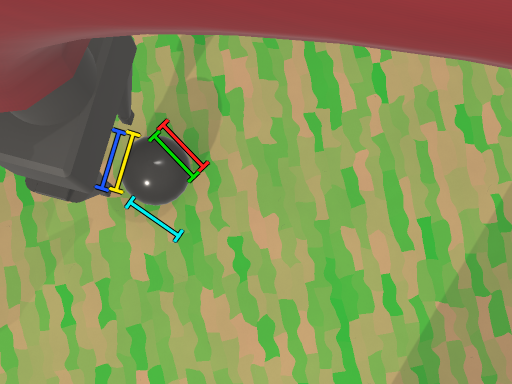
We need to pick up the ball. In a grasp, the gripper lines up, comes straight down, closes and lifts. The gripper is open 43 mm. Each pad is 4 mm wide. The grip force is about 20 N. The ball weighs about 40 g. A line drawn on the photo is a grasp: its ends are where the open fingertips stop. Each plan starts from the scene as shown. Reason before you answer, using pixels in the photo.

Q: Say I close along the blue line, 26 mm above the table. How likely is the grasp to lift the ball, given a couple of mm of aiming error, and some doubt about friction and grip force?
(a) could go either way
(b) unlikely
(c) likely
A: Open fingertips: [101, 188] and [119, 131]
Way in: clear.
Between the pads: nothing. They close 6 mm to the side of it.
Answer: b

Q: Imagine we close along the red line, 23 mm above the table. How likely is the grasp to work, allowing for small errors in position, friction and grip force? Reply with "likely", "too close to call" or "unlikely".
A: Open fingertips: [162, 124] and [203, 166]
Way in: clear.
The fingers overlap it by 7 mm from their tips.
They only catch its edge, so the first finger pushes it aside.
Answer: unlikely
